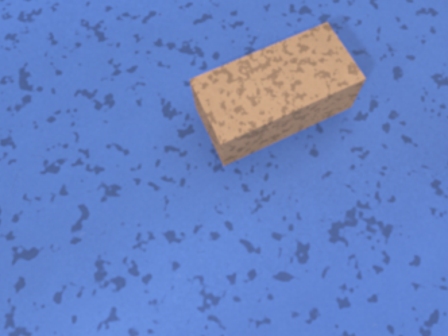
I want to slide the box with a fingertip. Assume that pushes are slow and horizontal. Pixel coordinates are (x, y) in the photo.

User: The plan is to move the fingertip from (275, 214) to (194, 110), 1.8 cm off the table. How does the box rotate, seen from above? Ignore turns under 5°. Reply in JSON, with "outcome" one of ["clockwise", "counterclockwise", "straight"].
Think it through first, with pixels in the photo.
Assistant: In the photo, it goes mostly up.
The center of mass is at (275, 94).
The push's line passes left of the center of mass.
Pushing up, left of the center of mass, turns it clockwise.
Answer: {"outcome": "clockwise"}
